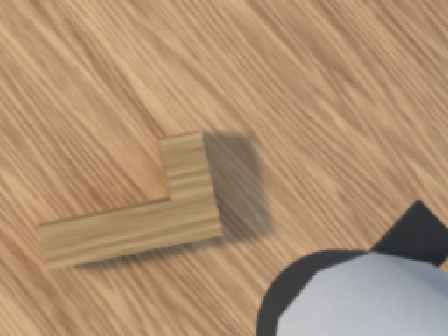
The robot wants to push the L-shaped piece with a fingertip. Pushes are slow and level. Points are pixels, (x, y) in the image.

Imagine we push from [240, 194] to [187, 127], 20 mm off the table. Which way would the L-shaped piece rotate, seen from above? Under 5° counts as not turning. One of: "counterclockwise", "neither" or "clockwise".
counterclockwise

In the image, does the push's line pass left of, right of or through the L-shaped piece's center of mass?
Right of it
